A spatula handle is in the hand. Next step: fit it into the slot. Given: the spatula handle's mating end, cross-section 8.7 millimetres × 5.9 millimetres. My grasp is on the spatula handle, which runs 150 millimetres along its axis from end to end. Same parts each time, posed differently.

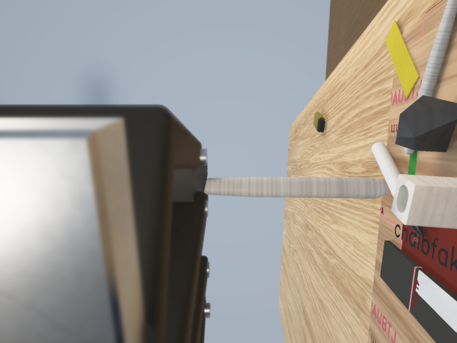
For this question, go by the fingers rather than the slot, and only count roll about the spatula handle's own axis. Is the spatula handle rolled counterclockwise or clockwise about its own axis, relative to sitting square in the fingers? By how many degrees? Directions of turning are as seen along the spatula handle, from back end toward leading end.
29° counterclockwise
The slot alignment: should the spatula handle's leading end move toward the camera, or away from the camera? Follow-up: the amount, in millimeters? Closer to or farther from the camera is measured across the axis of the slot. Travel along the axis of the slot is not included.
9 mm toward
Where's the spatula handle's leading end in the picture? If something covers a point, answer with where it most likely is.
(385, 188)

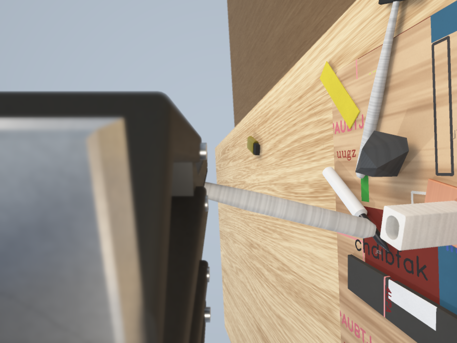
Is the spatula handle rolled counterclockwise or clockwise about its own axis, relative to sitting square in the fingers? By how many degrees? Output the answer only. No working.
22° counterclockwise
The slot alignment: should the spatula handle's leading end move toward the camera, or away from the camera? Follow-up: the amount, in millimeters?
2 mm away
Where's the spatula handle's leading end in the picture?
(373, 230)

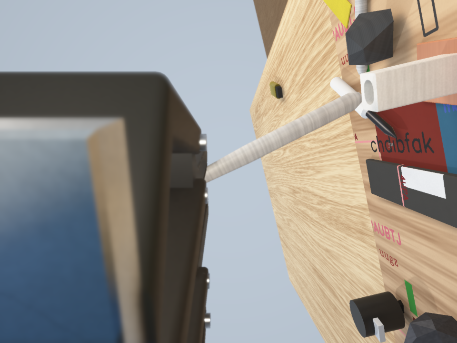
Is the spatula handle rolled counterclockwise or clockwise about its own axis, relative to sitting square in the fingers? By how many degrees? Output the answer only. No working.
26° clockwise
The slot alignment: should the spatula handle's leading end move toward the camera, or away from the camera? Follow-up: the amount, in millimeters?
1 mm away
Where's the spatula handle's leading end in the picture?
(359, 97)

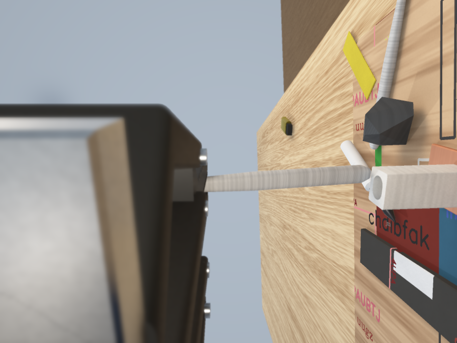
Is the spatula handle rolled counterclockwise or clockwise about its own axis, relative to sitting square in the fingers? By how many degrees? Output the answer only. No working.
0°
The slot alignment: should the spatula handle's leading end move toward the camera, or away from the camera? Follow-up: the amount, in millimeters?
7 mm toward
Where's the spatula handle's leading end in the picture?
(368, 173)

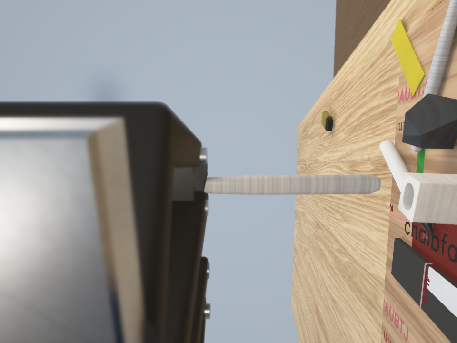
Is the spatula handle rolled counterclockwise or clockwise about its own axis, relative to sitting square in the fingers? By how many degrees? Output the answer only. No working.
0°
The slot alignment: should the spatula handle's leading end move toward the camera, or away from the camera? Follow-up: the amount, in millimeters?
12 mm toward
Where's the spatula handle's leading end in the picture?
(378, 184)

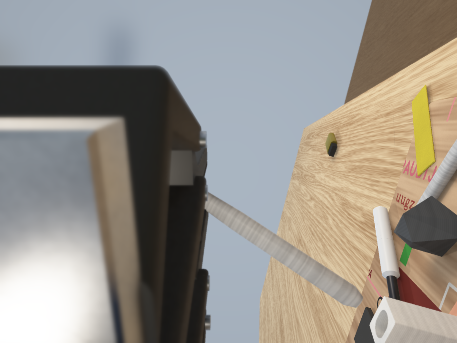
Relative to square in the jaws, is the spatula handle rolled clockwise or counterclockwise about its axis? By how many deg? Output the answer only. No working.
2° counterclockwise
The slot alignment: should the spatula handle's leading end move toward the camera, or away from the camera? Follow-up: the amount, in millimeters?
5 mm away
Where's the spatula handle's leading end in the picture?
(359, 302)

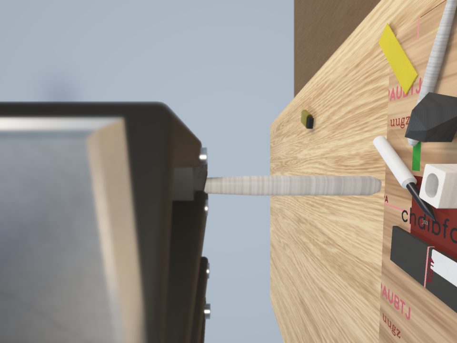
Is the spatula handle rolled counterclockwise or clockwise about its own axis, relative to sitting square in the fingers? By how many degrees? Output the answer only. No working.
0°
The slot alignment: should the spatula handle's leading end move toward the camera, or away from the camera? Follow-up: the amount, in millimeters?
0 mm
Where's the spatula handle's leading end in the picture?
(379, 185)

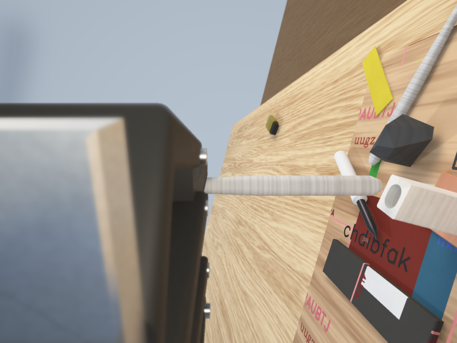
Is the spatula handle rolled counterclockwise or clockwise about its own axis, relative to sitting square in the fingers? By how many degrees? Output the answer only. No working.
22° counterclockwise
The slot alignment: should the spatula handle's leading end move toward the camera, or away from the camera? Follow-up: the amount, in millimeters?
3 mm toward
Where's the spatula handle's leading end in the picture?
(379, 185)
